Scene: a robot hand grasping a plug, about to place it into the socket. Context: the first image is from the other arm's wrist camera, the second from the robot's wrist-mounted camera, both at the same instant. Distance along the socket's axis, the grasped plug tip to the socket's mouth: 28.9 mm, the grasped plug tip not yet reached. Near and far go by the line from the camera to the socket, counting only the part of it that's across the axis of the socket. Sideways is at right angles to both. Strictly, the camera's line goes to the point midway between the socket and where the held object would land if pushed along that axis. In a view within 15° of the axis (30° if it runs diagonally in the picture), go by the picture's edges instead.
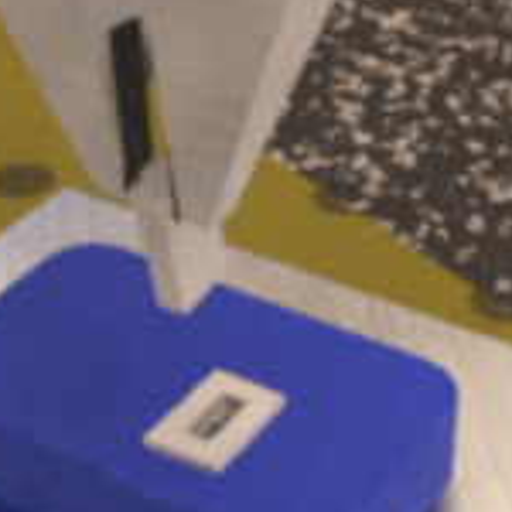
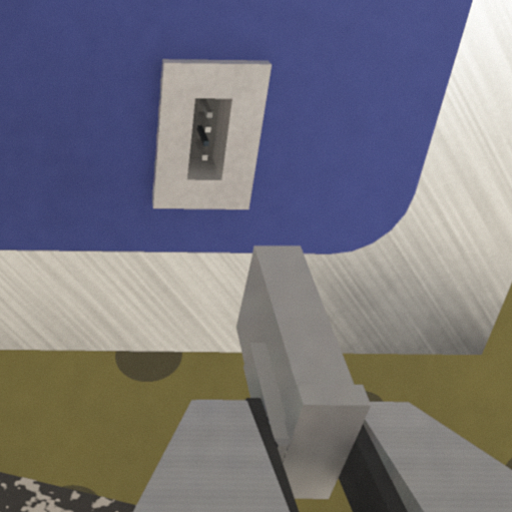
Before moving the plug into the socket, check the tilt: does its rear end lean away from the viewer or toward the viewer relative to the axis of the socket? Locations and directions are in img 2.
Away
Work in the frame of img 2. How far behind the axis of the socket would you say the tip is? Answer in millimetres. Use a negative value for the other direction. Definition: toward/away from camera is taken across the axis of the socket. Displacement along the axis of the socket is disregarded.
5.5
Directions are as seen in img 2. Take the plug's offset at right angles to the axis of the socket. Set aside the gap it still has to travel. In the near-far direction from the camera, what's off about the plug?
It's too far from the camera.
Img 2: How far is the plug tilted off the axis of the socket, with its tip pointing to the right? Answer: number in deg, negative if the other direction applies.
4
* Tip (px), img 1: [194, 288]
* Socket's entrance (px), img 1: [216, 416]
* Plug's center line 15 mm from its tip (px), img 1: [176, 206]
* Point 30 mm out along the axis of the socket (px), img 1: [202, 260]
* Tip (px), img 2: [266, 287]
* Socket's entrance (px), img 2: [208, 140]
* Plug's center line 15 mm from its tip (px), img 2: [300, 400]
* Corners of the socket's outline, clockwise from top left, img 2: [195, 98], [232, 98], [221, 180], [186, 180]
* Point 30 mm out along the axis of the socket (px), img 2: [255, 247]
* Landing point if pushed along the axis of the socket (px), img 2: [219, 176]
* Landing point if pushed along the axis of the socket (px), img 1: [208, 438]
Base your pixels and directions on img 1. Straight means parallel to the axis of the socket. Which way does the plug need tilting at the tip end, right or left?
Left
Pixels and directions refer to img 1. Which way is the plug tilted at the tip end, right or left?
Right
